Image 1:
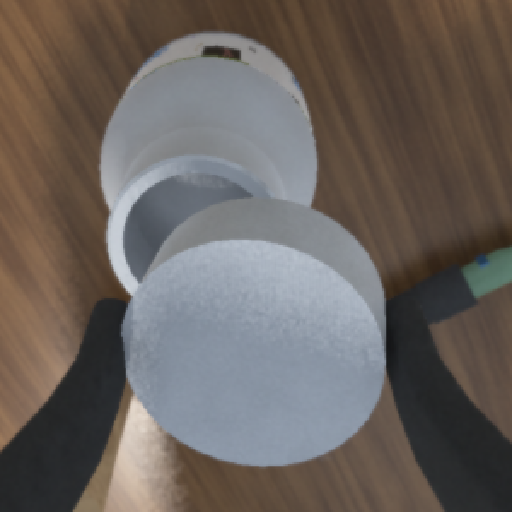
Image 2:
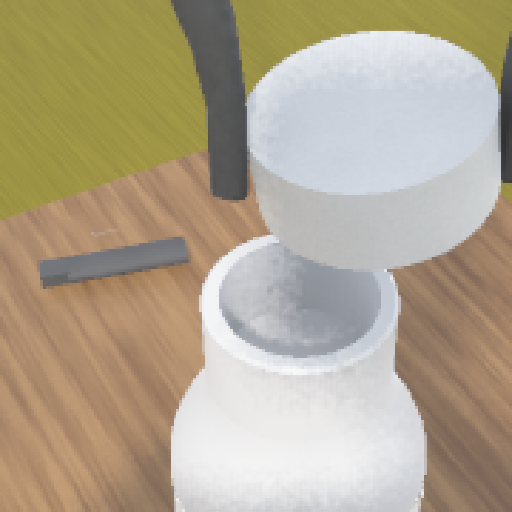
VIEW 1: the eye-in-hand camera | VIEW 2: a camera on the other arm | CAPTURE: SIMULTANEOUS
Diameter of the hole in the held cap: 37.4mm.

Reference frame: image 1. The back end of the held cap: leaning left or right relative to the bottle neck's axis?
left
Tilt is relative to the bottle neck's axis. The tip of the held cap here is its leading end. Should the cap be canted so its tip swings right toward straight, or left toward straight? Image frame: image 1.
Left
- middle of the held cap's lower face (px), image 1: (263, 308)
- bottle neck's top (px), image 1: (197, 244)
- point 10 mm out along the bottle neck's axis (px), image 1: (194, 266)
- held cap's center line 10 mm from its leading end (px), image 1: (255, 339)
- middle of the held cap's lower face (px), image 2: (377, 184)
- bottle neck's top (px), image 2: (299, 295)
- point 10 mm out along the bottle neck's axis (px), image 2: (300, 255)
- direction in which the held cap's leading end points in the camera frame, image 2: [0.15, 0.69, 0.71]
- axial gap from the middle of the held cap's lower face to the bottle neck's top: 25.6 mm
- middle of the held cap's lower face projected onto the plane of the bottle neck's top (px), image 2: (369, 292)
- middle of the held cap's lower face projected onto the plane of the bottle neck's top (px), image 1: (262, 246)
